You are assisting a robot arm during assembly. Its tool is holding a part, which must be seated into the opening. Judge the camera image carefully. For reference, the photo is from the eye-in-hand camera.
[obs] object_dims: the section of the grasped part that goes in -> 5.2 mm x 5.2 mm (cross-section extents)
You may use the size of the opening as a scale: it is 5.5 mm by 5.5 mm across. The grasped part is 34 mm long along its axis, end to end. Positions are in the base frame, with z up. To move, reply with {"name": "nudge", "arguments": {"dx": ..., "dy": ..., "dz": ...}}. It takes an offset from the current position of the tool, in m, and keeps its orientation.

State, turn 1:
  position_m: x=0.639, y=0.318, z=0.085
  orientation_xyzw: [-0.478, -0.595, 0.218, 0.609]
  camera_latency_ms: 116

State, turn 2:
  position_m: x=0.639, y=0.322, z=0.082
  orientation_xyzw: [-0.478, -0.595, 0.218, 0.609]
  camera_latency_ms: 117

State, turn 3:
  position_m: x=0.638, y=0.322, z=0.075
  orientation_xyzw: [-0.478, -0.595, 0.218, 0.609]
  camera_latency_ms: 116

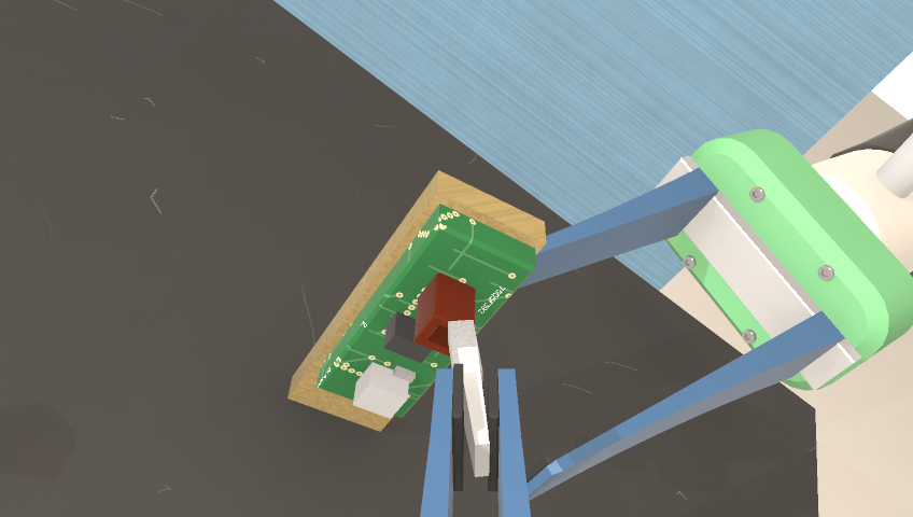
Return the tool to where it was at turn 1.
{"name": "nudge", "arguments": {"dx": 0.001, "dy": -0.004, "dz": 0.010}}
